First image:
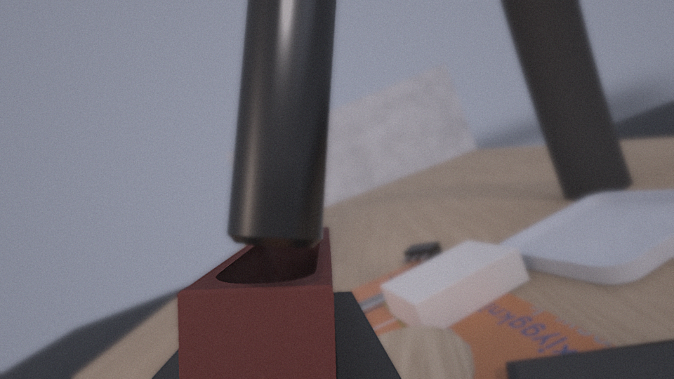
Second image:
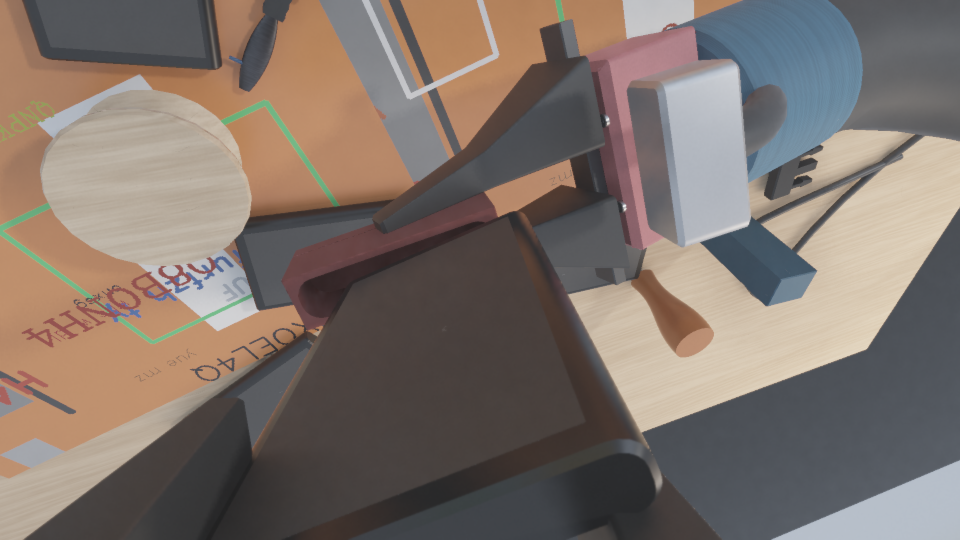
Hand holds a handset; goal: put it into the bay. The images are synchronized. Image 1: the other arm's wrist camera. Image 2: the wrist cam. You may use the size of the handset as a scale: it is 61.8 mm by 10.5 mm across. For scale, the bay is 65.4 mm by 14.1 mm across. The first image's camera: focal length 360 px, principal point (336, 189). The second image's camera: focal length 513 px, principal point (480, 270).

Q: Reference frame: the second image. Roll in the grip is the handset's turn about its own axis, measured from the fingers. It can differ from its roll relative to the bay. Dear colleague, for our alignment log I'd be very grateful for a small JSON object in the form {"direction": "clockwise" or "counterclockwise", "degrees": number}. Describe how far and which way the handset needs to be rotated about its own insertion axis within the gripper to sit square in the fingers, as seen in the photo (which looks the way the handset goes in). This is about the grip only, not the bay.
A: {"direction": "clockwise", "degrees": 24}
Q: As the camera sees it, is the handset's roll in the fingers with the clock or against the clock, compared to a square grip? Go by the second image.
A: against the clock
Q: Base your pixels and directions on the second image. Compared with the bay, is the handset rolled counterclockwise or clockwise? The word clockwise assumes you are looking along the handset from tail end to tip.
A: Counterclockwise
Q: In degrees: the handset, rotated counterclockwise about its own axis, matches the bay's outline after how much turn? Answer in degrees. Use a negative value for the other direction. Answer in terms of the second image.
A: -6
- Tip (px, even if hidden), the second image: (437, 260)
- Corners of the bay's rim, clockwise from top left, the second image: (291, 285), (489, 216), (502, 255), (311, 322)
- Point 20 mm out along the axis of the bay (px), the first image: (284, 152)
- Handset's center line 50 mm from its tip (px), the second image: (427, 331)
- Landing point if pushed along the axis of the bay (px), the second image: (436, 257)
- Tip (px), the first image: (279, 236)
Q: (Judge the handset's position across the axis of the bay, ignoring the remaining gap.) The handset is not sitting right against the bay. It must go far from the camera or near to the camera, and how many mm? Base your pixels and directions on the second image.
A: Far from the camera, by 2.7 mm.
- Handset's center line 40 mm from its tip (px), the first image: (294, 30)
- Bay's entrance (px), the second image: (399, 270)
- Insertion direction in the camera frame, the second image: [-0.16, -0.37, 0.91]
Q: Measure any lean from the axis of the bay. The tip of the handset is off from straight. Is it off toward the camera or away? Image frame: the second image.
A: away
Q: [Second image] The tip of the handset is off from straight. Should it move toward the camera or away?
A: toward
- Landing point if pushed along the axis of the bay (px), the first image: (280, 254)
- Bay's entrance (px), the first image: (287, 244)
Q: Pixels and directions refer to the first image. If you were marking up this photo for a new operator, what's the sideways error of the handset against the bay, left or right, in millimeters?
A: Left, 1.5 mm
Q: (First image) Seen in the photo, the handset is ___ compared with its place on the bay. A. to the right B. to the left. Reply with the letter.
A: B
